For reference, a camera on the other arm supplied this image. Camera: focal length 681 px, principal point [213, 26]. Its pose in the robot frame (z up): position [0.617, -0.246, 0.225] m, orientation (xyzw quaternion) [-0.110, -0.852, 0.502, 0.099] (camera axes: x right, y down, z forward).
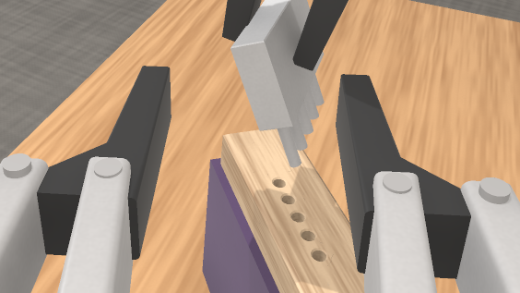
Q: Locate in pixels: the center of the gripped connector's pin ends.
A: [308, 131]

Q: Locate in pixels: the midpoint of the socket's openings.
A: [298, 216]

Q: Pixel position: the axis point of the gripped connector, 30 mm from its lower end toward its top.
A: [276, 35]

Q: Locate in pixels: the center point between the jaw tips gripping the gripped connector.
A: [273, 38]

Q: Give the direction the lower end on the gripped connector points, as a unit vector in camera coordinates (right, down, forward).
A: [0.32, 0.90, 0.30]

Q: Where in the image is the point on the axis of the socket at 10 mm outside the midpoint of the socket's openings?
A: [302, 191]

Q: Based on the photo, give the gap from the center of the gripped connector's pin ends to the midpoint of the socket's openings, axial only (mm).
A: 36.2 mm

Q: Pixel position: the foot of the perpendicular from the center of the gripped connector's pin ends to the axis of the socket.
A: [313, 122]

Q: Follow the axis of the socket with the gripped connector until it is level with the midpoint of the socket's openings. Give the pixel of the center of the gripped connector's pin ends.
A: [293, 226]

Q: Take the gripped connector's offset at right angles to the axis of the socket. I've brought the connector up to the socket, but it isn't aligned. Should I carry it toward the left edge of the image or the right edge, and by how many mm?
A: The right edge, 0.9 mm

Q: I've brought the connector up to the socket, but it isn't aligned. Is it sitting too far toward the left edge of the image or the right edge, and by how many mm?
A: The left edge, 0.9 mm

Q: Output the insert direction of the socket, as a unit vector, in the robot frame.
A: [0.00, 0.00, -1.00]

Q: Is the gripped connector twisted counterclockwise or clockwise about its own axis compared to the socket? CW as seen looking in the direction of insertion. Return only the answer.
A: clockwise

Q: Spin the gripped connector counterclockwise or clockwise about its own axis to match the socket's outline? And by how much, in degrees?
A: counterclockwise, 35°

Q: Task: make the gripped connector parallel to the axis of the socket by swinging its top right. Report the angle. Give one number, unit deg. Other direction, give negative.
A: 24

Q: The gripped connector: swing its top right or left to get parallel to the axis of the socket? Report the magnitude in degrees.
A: right, 24°

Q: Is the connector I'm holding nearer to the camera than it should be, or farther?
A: It's nearer than it should be.

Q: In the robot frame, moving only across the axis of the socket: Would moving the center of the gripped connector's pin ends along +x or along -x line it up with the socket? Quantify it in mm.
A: -x, 3.2 mm

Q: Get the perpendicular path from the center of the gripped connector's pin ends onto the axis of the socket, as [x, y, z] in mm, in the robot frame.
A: [-3.2, -3.8, 0.0]

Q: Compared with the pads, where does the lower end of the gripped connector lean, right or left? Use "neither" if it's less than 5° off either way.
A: right

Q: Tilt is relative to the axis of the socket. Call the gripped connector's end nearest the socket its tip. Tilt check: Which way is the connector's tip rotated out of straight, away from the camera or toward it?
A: The tip is rotated 5° toward the camera.
